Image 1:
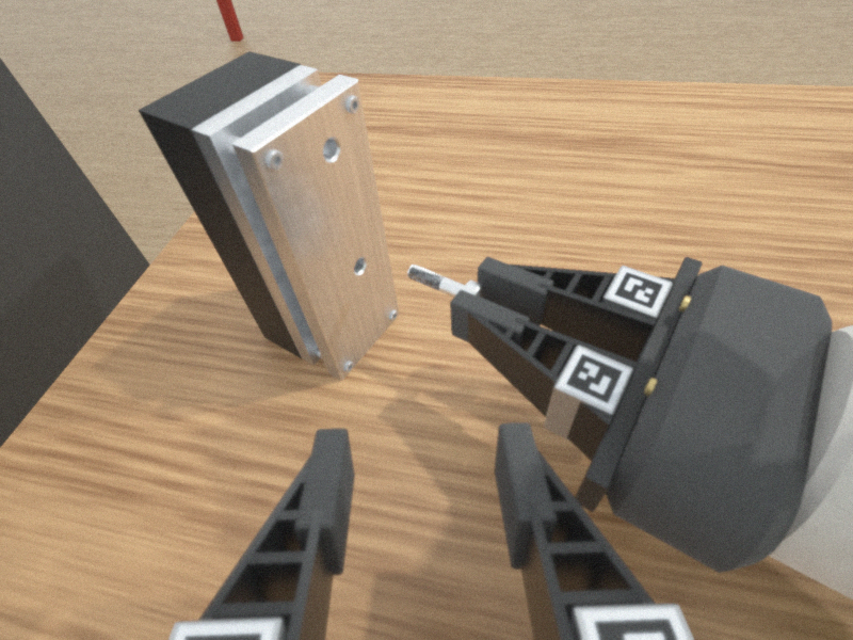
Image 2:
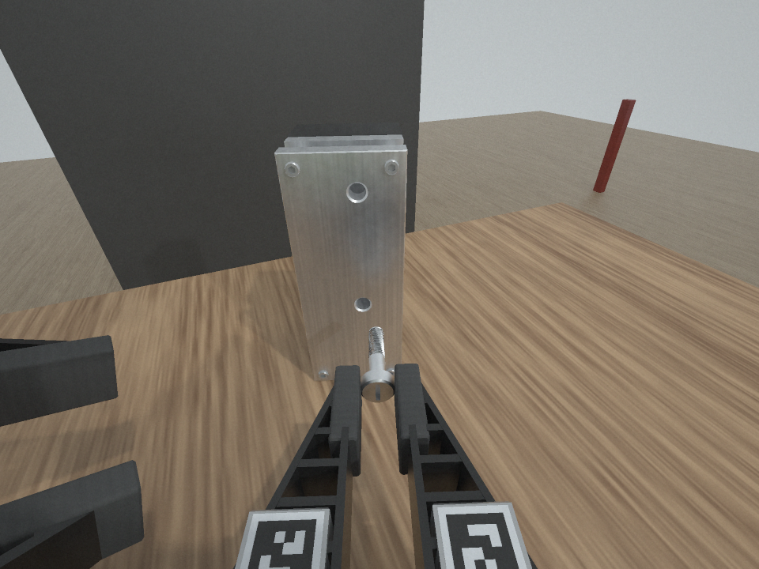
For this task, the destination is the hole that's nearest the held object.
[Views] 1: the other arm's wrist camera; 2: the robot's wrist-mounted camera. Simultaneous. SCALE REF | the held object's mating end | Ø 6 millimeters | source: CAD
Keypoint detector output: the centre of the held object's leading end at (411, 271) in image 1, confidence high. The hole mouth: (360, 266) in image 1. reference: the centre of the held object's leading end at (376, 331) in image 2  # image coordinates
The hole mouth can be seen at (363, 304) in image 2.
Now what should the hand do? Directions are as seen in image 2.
Move the held object 6 mm left and 3 mm away from the camera. Then guide it straight in.
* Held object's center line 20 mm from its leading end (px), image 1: (455, 289)
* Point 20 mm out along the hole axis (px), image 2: (362, 334)
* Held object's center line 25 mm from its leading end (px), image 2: (377, 381)
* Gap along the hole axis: 22 mm
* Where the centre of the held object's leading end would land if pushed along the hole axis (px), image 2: (375, 299)
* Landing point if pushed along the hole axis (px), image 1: (367, 252)
